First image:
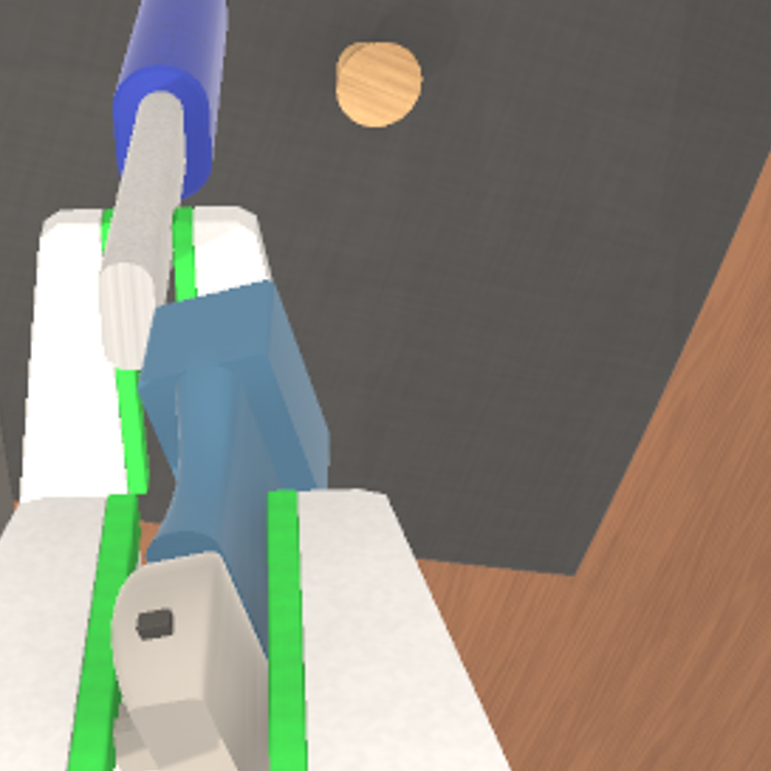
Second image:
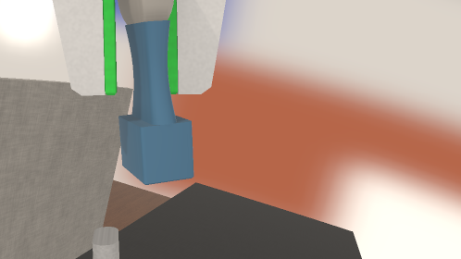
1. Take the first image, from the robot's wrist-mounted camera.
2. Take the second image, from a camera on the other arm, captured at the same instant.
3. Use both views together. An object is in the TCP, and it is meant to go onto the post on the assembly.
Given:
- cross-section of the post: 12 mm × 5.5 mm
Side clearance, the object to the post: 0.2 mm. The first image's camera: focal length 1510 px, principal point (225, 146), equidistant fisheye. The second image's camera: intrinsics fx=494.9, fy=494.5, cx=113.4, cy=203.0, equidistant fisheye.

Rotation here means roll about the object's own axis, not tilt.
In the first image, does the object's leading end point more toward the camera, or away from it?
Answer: Away

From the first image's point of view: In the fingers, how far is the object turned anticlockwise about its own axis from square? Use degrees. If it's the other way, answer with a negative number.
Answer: 16
